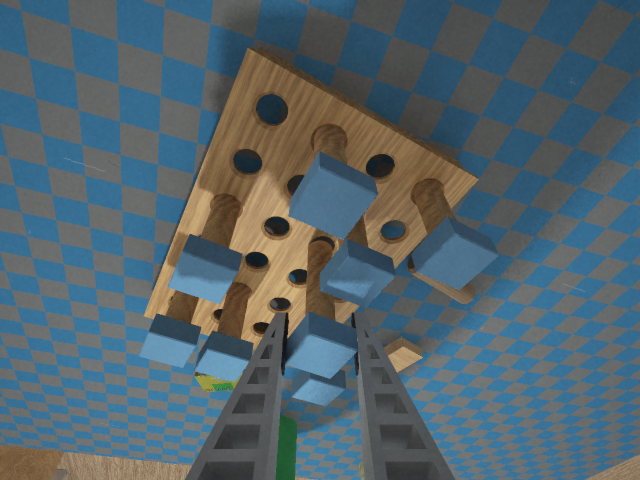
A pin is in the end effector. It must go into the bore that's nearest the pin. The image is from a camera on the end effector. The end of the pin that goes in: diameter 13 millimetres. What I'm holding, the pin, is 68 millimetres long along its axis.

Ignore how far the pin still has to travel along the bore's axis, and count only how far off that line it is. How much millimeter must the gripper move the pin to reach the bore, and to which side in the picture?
1.4 mm to the right

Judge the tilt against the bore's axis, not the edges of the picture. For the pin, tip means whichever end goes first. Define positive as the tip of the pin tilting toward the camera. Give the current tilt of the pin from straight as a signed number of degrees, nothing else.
-2

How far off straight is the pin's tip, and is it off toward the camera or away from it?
2°, away from the camera

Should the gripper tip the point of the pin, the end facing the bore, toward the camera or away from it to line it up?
Toward the camera
